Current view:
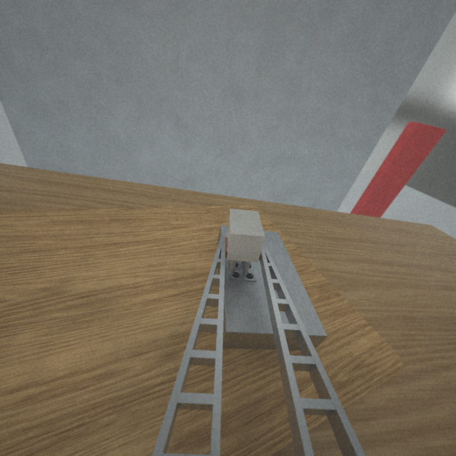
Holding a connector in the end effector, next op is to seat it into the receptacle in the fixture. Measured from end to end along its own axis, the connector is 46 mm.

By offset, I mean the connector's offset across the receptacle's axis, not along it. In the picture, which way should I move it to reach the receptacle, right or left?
right
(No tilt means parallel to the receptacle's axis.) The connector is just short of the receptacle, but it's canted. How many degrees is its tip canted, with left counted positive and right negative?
-5°
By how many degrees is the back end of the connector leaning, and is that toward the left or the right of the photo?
5°, toward the left.
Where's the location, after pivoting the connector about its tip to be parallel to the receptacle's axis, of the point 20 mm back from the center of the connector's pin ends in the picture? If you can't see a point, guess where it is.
[243, 246]
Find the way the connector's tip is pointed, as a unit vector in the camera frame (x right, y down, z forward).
[-0.10, 0.82, 0.57]
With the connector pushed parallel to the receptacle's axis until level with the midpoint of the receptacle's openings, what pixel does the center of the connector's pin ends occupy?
[237, 263]
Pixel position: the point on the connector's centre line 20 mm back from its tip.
[241, 246]
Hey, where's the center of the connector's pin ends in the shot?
[237, 263]
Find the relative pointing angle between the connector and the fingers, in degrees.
90
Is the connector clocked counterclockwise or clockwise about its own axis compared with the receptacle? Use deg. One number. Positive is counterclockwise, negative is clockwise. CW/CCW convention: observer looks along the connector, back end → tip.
-4
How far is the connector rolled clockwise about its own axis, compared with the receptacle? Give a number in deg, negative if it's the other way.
4
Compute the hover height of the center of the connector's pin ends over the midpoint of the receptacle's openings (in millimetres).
0.9
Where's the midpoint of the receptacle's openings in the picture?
[241, 264]
